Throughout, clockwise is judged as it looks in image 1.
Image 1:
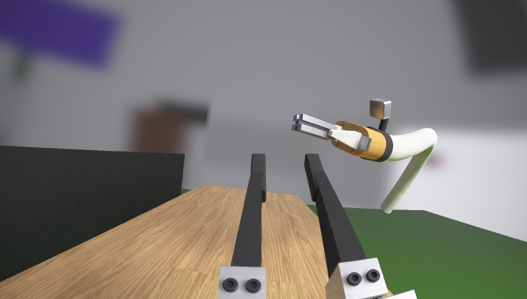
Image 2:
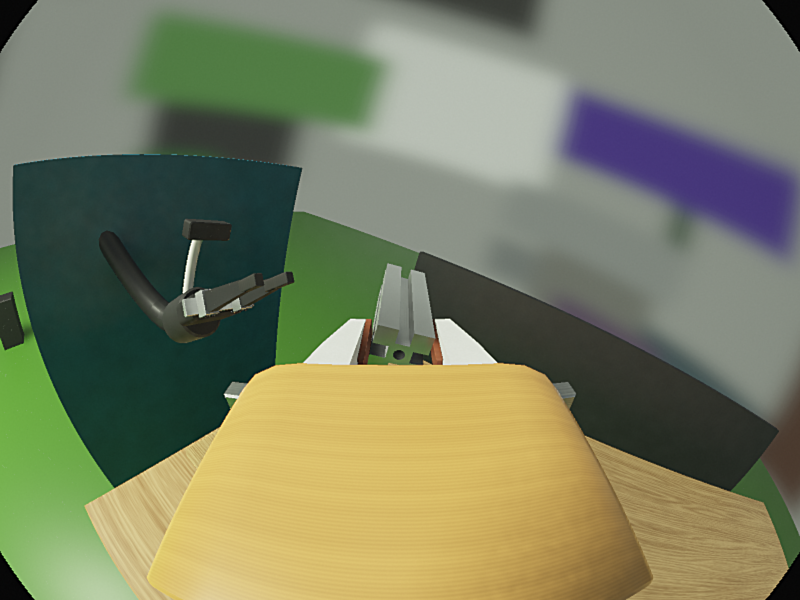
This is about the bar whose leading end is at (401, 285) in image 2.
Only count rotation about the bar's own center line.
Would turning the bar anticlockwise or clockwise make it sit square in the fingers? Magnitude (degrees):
15 degrees clockwise
